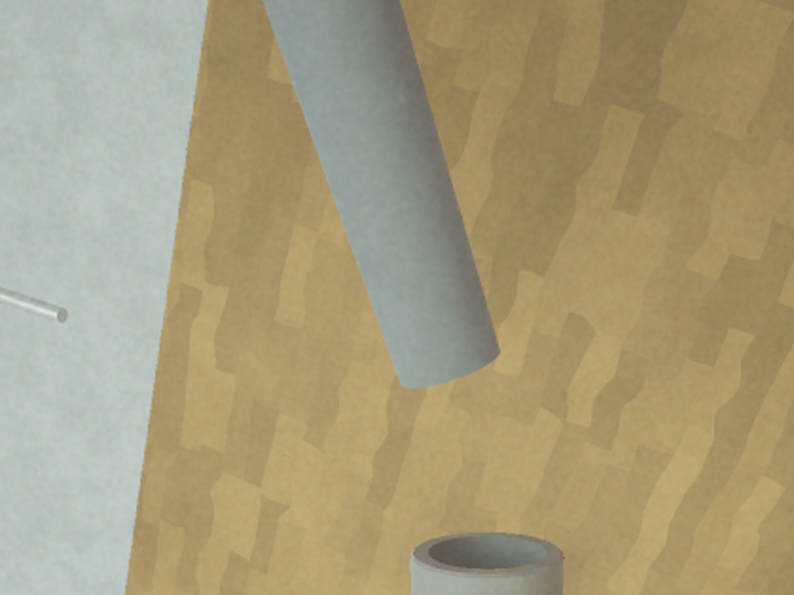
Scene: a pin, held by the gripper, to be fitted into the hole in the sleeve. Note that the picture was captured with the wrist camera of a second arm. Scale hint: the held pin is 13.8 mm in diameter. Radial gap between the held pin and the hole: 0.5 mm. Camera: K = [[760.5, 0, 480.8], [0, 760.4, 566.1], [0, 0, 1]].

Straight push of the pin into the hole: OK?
No. Tilt the pin's back end 17° right and 12° away from the camera, pivoting on its tip. Move the pin 5 mm right and 12 mm toward the camera. Then push it straight in.
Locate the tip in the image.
(450, 366)
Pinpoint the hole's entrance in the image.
(487, 551)
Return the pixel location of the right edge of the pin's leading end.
(500, 351)
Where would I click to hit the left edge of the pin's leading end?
(400, 381)
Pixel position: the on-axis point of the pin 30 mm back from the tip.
(367, 110)
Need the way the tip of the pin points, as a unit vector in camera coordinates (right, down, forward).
[0.29, 0.83, 0.48]
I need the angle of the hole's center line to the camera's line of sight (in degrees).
74°
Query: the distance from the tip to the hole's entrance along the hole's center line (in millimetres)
22 mm
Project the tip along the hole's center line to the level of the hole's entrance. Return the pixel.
(451, 526)
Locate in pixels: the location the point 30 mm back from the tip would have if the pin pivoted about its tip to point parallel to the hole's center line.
(446, 106)
